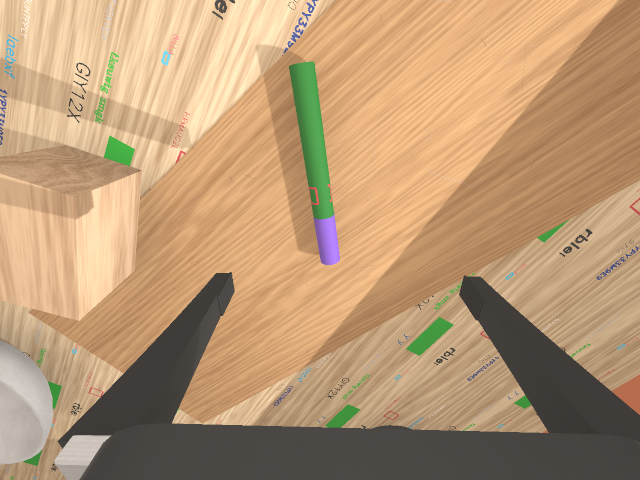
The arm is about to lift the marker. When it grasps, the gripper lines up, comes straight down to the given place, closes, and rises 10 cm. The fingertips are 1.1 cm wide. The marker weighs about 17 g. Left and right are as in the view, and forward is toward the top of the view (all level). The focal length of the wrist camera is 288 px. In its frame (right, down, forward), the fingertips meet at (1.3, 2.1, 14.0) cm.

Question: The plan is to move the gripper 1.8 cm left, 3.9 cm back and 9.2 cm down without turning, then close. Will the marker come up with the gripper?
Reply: Yes
